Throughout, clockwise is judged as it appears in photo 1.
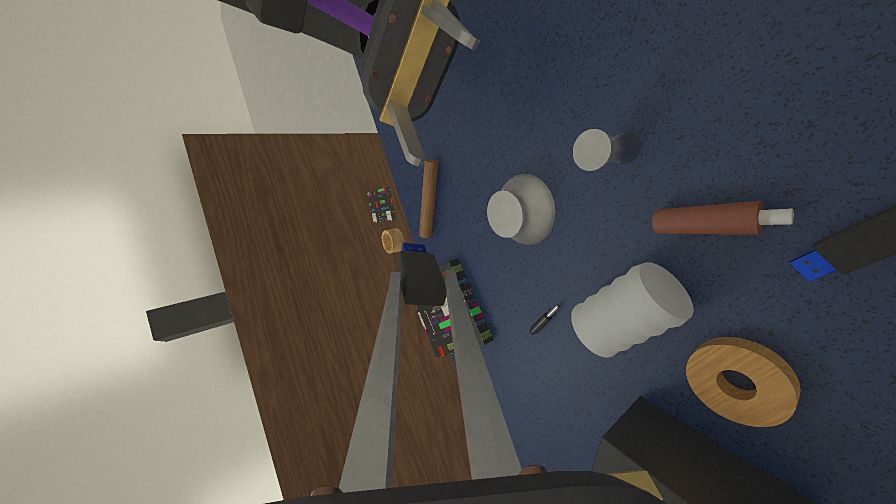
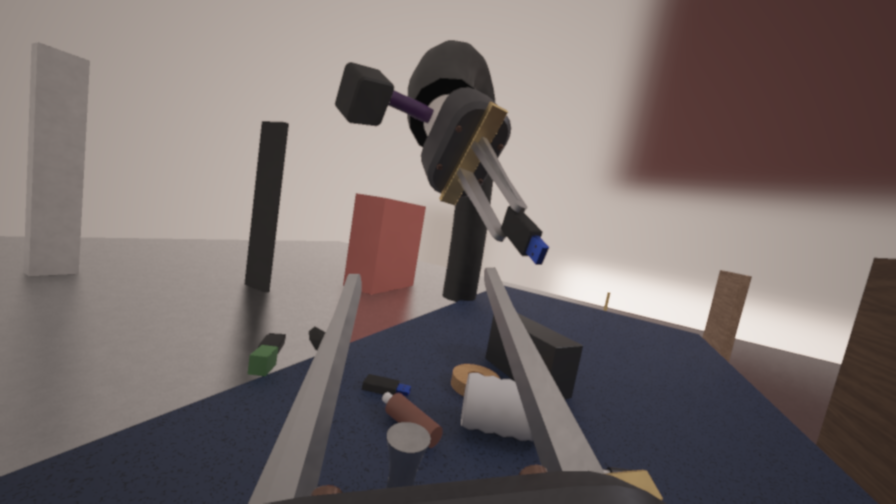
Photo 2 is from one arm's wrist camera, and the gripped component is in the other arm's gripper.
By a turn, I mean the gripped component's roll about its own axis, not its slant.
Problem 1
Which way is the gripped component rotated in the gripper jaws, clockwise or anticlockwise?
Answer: clockwise

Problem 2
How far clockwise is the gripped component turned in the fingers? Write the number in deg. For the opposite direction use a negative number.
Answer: 14

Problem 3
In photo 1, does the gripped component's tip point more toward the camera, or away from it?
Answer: away
